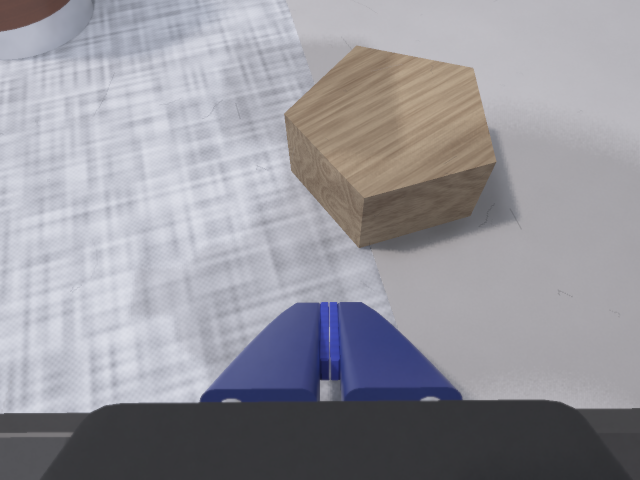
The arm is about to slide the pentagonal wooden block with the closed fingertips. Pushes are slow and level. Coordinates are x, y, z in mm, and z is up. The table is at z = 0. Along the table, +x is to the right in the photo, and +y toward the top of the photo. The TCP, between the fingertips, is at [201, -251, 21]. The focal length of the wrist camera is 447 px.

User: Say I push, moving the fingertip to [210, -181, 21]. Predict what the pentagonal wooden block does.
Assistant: It slides, and turns clockwise by about 15° (seen from above).
